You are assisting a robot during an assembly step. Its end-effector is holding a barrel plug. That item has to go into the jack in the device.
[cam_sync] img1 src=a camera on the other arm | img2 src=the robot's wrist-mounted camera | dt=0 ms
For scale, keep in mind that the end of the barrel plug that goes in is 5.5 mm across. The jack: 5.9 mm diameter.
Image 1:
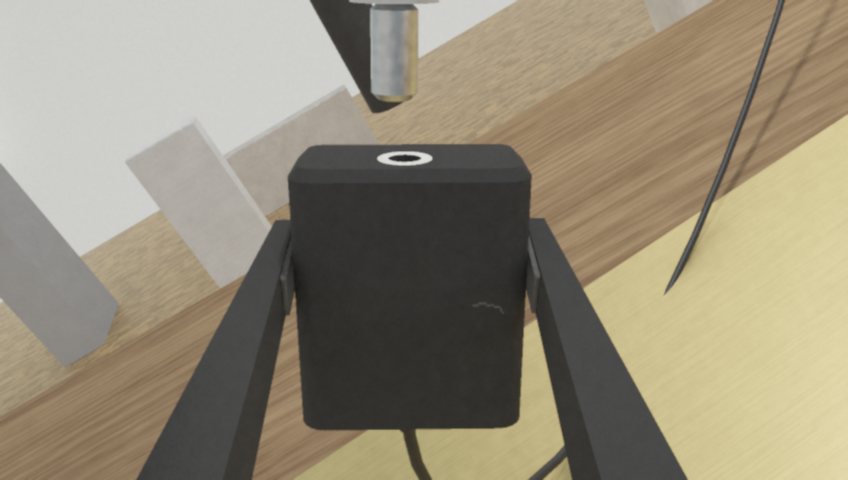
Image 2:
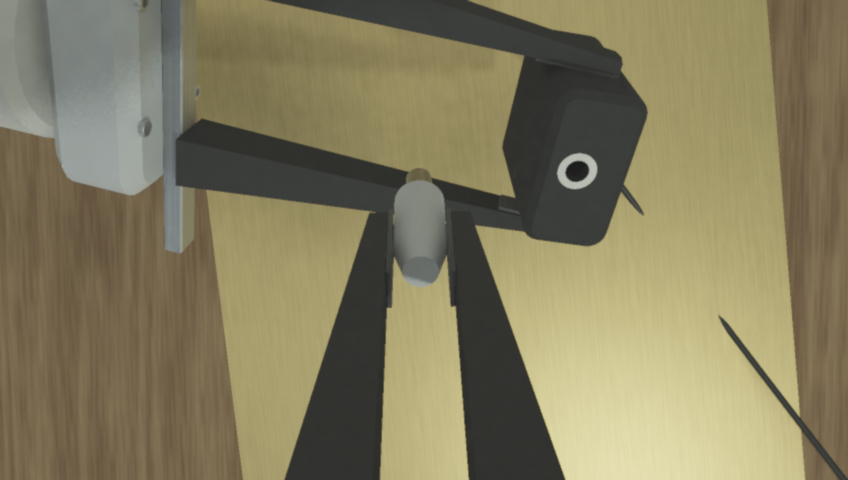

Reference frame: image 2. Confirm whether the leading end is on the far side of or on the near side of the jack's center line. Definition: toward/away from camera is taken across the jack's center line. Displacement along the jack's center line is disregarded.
Near side
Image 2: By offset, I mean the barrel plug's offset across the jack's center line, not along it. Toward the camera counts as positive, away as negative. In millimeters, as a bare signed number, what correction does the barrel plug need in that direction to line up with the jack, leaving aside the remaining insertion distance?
-17.7
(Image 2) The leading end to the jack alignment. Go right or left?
Right
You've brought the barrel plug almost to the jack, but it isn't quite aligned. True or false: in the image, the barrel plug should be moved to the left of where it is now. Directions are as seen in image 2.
False
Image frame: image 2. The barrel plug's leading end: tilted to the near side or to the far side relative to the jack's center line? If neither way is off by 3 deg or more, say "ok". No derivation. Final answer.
ok
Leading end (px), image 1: (394, 98)
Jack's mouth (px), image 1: (404, 158)
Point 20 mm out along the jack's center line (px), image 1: (403, 41)
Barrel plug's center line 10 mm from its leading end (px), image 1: (394, 10)
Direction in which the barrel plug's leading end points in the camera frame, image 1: [-0.01, 0.94, 0.35]
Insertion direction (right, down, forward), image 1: [0.00, 0.94, 0.34]
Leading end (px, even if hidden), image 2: (419, 177)
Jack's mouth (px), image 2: (577, 171)
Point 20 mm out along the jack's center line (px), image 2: (595, 212)
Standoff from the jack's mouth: 17.0 mm
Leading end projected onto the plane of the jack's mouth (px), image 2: (417, 144)
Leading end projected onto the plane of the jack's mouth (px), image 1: (396, 233)
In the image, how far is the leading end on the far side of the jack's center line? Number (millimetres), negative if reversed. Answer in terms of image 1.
-39.6
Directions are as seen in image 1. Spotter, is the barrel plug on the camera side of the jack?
Yes
